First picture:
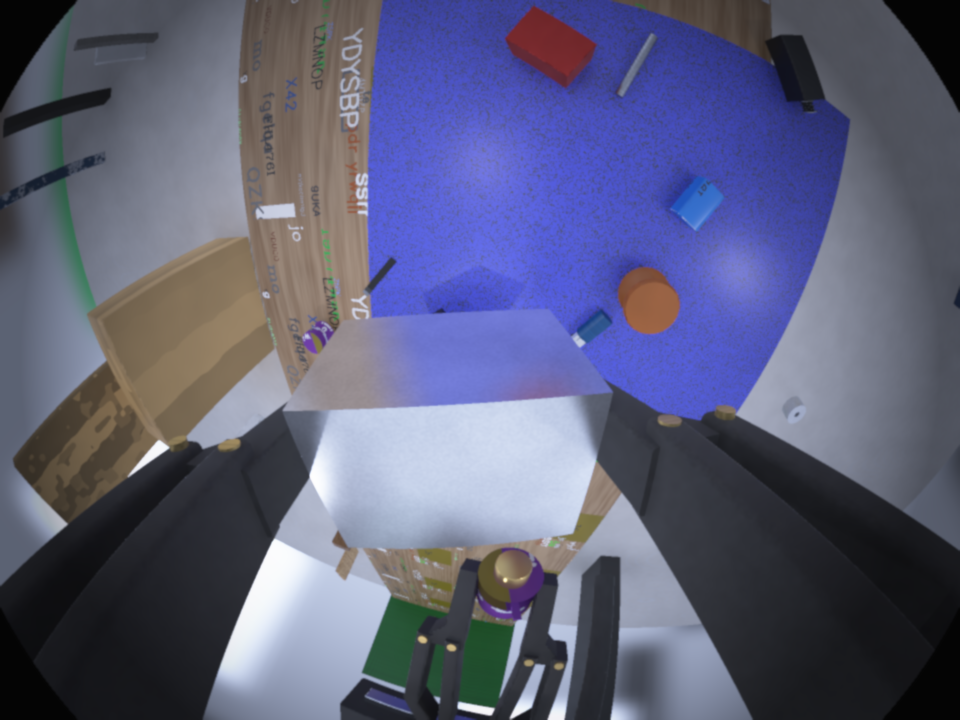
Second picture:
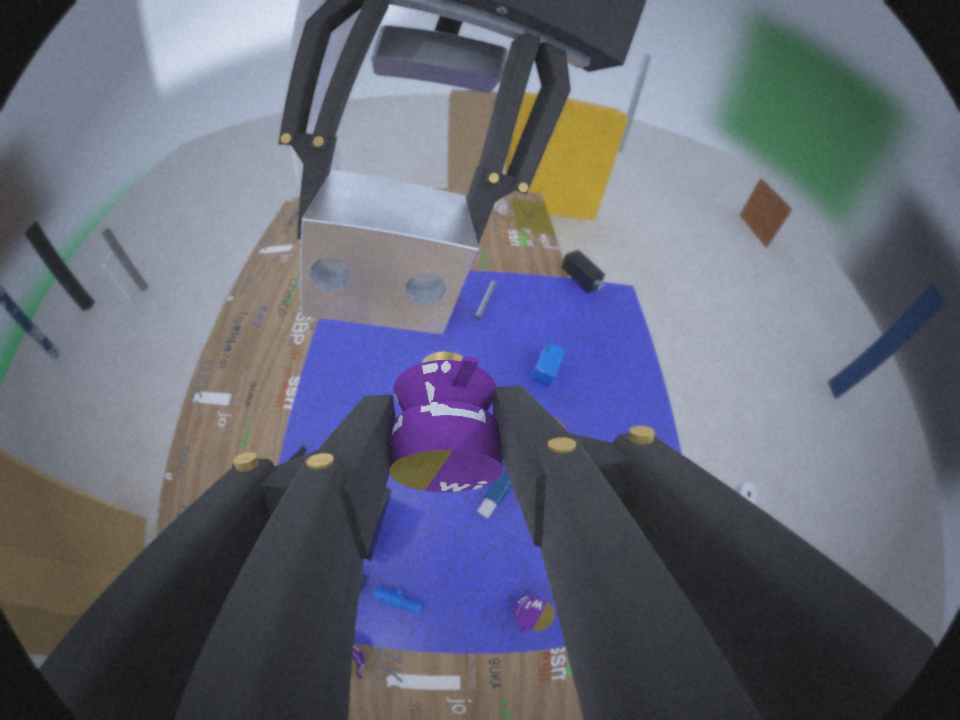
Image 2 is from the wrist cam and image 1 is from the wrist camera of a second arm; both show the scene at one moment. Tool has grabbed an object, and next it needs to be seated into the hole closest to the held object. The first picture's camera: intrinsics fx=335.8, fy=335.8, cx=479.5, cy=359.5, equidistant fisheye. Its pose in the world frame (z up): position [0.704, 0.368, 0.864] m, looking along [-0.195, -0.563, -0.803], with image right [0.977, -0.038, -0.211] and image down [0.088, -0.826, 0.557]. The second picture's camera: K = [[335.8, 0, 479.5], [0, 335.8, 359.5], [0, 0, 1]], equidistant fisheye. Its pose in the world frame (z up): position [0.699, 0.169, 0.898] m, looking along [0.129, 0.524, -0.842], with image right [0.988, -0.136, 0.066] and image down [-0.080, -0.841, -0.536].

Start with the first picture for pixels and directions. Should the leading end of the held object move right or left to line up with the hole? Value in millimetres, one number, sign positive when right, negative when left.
-4.4

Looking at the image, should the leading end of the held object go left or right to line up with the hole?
Left

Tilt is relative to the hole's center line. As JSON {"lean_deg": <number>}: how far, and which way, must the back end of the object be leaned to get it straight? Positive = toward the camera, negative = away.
{"lean_deg": -2}

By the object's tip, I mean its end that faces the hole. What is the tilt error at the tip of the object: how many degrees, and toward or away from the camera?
2° away from the camera

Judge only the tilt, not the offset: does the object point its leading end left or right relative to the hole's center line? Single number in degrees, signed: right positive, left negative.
4

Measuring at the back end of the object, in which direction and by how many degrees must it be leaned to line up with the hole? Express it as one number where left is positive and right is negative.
-4°

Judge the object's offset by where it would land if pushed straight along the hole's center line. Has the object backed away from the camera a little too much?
No

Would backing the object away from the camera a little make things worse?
No
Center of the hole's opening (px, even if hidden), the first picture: (511, 483)
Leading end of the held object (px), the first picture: (514, 564)
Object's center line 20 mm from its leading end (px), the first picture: (508, 582)
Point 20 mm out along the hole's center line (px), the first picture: (509, 515)
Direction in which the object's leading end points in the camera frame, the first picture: [0.07, -0.89, -0.45]
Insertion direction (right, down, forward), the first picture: [-0.02, -0.88, -0.47]
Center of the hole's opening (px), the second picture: (425, 289)
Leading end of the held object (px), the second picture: (444, 368)
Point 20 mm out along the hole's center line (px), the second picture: (427, 322)
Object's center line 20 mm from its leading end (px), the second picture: (445, 424)
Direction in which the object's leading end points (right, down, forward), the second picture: [-0.07, -0.75, 0.66]
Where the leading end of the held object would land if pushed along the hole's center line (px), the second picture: (436, 275)
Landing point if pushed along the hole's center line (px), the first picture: (522, 500)

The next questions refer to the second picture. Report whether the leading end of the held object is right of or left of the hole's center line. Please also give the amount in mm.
4.9 mm right
